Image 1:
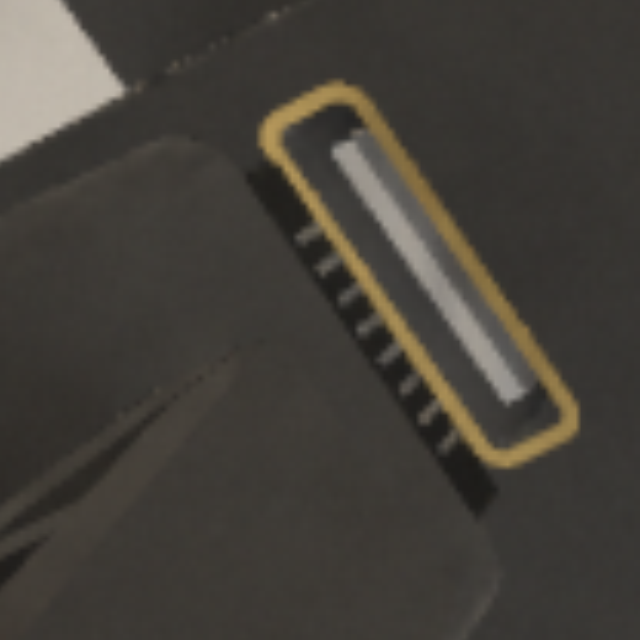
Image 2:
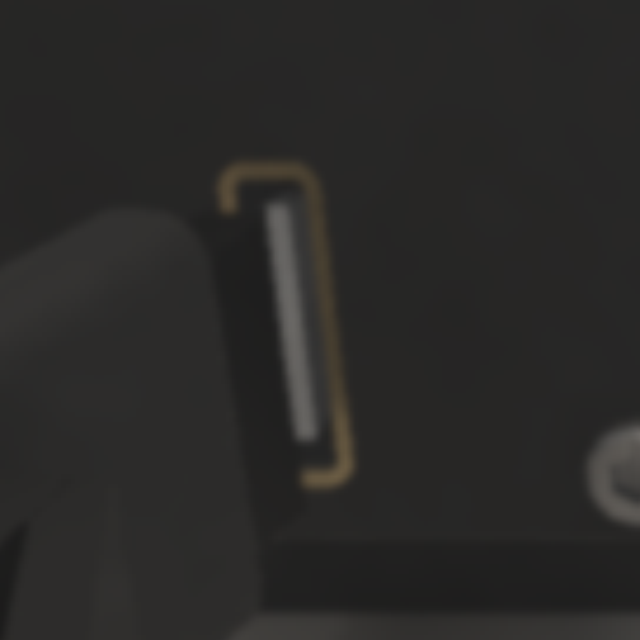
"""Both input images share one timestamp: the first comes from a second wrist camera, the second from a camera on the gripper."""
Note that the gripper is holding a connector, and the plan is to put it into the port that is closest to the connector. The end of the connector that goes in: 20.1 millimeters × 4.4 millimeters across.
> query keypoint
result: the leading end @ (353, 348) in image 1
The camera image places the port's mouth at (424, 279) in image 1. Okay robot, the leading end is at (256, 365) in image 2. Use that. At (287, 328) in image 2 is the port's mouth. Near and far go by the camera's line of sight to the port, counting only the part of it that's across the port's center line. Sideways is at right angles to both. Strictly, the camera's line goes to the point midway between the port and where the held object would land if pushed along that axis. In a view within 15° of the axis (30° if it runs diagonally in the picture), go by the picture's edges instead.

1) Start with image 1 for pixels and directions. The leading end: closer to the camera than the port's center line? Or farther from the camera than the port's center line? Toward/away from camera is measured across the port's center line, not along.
farther
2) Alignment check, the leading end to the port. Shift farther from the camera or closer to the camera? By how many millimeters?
0.8 mm closer
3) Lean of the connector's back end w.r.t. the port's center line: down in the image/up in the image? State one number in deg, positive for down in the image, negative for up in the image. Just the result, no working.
0
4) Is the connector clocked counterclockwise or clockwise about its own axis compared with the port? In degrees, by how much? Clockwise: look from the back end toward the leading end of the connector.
0°
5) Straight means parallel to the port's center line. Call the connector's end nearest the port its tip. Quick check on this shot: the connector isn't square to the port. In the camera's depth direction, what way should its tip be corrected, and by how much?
Toward the camera, 11°
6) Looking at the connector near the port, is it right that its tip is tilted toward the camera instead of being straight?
No
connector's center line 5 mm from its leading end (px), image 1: (323, 374)
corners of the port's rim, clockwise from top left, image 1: (272, 133), (346, 94), (569, 420), (497, 455)
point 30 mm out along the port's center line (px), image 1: (139, 527)
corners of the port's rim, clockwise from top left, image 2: (232, 177), (304, 177), (340, 472), (271, 472)
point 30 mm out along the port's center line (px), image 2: (98, 523)
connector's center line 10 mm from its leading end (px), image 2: (167, 432)
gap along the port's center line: 8.0 mm
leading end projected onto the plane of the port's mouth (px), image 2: (298, 322)
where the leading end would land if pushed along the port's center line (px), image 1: (417, 292)
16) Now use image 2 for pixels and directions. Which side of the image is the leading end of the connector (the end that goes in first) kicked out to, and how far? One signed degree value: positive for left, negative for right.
-10°
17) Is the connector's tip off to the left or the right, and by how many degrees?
The right, 10°
